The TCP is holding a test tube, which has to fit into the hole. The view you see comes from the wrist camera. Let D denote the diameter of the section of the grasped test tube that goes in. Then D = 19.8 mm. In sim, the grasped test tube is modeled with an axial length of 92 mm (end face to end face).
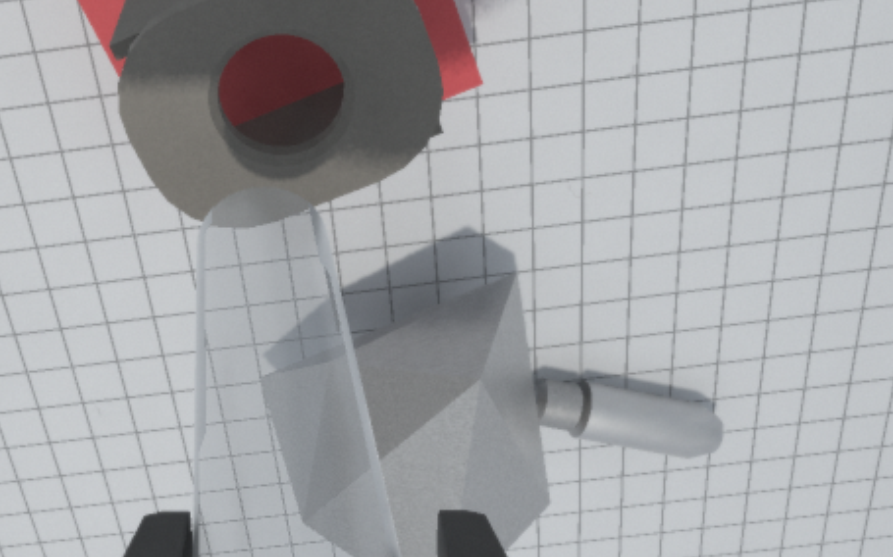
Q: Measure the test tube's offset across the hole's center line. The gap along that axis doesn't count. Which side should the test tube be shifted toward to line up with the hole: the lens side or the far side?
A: the lens side

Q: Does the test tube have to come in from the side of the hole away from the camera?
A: Yes

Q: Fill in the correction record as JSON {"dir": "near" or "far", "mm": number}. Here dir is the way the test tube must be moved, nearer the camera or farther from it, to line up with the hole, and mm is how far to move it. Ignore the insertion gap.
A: {"dir": "near", "mm": 8}

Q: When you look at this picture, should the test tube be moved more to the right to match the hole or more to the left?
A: right

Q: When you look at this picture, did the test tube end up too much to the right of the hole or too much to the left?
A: left

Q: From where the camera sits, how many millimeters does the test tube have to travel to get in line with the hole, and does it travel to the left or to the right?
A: 3 mm, to the right

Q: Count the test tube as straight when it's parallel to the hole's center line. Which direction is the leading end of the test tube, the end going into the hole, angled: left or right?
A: left

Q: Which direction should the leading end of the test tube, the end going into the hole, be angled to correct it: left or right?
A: right

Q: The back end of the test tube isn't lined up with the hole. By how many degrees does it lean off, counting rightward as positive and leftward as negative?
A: +3°

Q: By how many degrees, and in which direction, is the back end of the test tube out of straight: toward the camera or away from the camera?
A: 3°, toward the camera

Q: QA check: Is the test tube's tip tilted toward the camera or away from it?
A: The tip is tilted 3° away from the camera.
